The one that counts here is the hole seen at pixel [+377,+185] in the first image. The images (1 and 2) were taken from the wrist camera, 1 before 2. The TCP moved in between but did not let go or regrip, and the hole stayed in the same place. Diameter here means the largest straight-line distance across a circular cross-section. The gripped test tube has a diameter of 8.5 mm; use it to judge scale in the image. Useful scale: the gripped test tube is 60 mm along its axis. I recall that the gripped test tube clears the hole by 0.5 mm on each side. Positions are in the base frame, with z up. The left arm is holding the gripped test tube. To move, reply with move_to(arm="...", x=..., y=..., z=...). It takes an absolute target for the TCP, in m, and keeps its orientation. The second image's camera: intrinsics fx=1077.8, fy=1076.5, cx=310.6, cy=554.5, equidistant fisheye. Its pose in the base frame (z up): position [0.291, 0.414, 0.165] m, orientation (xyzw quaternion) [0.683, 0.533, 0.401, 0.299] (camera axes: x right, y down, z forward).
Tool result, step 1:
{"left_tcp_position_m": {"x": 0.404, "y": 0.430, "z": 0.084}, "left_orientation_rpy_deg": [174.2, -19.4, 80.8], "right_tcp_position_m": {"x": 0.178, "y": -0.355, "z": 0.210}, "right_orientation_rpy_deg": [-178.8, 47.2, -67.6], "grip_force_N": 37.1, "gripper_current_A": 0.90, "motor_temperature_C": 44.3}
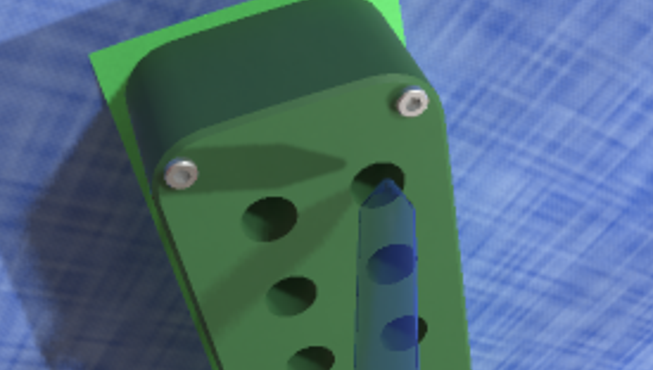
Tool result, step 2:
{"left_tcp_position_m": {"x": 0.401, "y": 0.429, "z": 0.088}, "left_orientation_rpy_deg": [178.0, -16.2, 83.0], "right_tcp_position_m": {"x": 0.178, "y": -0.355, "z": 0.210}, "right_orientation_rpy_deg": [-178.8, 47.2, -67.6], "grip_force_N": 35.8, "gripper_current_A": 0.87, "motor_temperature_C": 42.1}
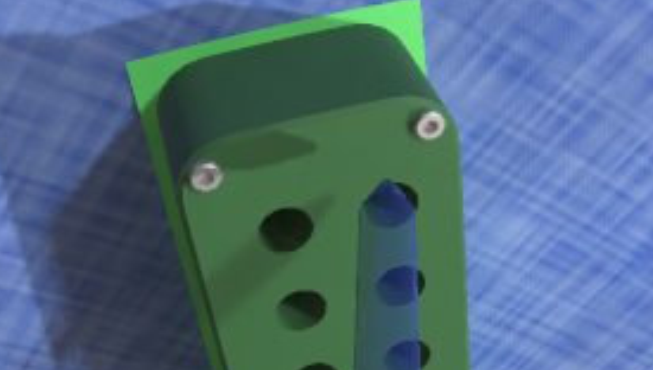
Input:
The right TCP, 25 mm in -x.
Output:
move_to(arm="right", x=0.153, y=-0.355, z=0.210)
